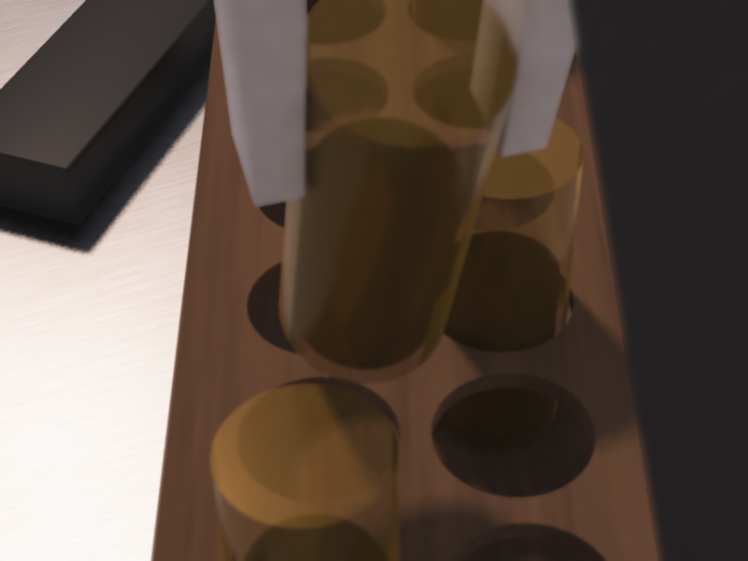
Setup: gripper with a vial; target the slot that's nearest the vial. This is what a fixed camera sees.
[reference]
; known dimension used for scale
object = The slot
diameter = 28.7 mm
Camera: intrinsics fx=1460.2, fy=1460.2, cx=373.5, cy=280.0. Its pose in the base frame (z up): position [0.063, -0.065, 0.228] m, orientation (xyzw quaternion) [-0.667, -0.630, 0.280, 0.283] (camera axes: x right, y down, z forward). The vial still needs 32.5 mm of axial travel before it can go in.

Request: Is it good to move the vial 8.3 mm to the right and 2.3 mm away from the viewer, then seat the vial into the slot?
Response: Not yet. That move goes the wrong way. Tilt the vial's top 5° to the left and 18° away from the viewer, pivoting on its tip. Shift the vial 8.3 mm to the left and 2.3 mm away from the viewer. Then push it straight in.
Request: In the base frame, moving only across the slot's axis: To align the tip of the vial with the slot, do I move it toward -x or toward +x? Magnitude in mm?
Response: -x, 2.3 mm
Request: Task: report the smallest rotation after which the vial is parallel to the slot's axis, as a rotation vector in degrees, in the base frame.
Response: [5, -18, 0]
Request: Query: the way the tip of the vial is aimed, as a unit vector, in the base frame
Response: [-0.31, -0.09, -0.95]
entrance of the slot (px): (318, 436)
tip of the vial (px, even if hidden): (362, 310)
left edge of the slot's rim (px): (237, 441)
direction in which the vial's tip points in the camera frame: [-0.09, 0.49, 0.87]
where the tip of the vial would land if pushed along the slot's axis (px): (366, 444)
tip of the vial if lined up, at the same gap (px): (310, 303)
